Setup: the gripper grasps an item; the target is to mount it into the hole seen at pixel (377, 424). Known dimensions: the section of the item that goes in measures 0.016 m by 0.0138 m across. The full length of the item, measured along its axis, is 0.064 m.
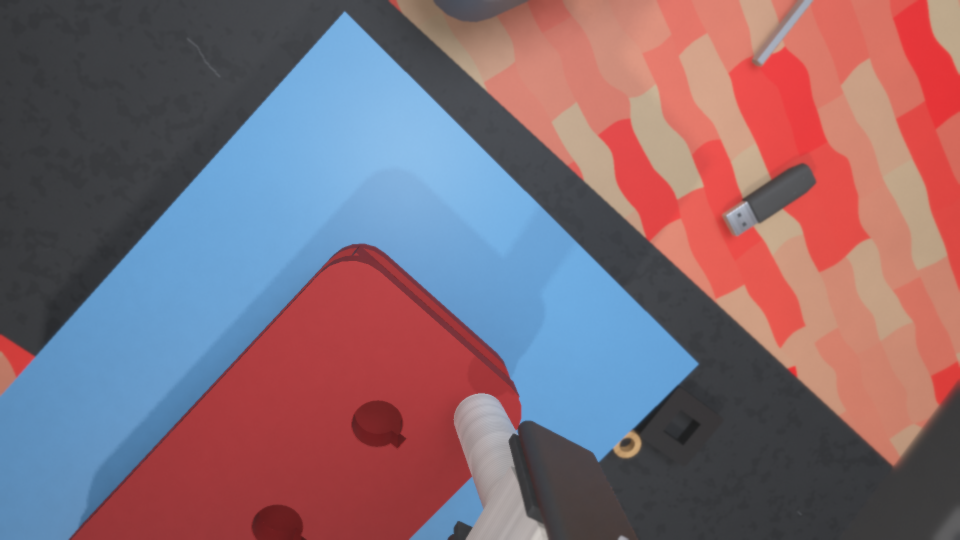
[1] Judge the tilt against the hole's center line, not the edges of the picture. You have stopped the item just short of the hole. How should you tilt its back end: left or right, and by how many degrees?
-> Left, 5.6°
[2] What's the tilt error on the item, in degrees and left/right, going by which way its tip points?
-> 5.6° left
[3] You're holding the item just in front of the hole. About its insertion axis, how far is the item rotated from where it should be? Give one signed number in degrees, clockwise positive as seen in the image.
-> -13.8°
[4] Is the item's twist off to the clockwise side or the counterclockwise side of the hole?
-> counterclockwise
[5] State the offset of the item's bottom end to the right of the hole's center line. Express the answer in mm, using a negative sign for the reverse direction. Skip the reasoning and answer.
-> 27.8
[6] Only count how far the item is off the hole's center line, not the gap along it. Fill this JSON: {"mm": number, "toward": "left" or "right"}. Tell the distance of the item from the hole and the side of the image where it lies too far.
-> {"mm": 27.8, "toward": "right"}
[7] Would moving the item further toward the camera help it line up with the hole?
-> No
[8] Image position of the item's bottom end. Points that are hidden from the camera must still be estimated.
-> [479, 417]
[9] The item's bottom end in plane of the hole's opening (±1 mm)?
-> no
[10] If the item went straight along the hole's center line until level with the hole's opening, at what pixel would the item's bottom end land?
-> [475, 401]
